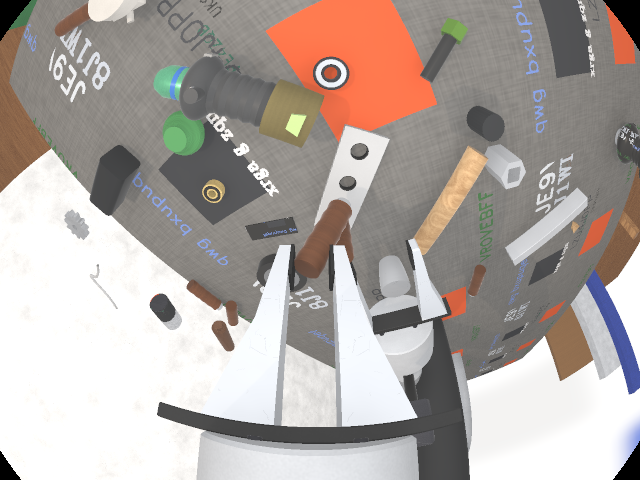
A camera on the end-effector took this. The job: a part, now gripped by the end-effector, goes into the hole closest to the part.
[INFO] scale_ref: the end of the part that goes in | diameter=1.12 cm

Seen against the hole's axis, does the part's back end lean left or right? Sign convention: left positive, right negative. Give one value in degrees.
+24.9

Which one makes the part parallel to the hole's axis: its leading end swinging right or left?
Left

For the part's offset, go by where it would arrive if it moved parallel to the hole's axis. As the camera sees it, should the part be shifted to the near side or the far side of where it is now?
the near side

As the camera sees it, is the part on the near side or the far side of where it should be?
the far side

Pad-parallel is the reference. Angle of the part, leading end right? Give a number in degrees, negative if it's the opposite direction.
+24.0

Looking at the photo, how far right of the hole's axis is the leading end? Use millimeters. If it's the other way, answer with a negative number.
-5.5

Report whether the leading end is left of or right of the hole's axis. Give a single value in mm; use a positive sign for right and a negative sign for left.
-5.5
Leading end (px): (343, 203)
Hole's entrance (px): (347, 183)
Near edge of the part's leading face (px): (342, 197)
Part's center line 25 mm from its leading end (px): (329, 228)
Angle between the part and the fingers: 24.9°
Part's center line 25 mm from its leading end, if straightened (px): (346, 228)
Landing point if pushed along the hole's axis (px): (340, 186)
